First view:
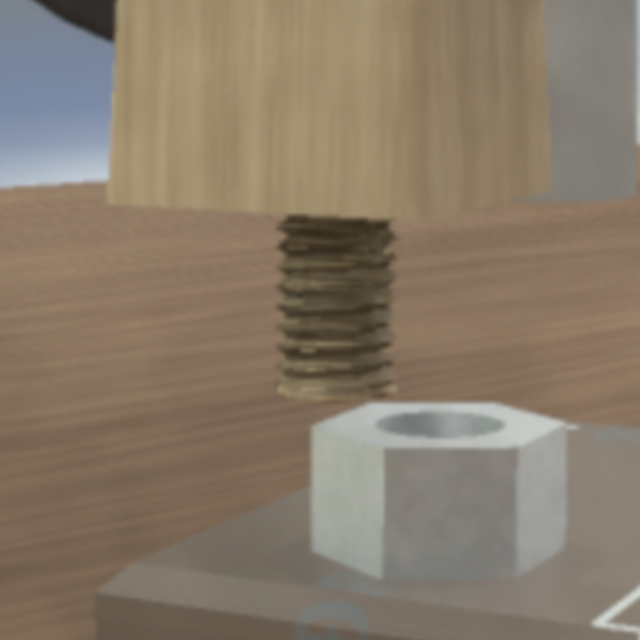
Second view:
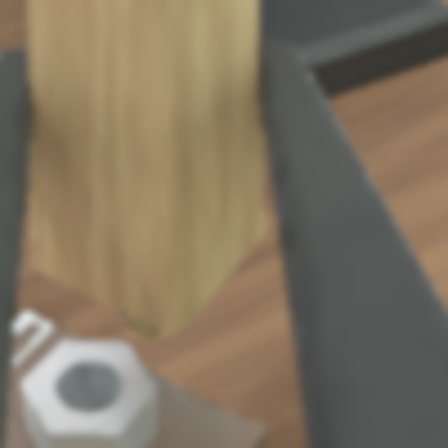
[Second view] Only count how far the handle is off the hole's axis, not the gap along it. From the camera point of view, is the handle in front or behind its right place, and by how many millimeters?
Behind, 7.9 mm

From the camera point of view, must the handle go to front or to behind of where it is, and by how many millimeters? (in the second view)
To front, 7.9 mm

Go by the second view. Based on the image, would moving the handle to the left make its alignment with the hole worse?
No

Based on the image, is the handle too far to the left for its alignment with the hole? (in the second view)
No

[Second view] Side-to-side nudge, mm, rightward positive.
-8.5 mm
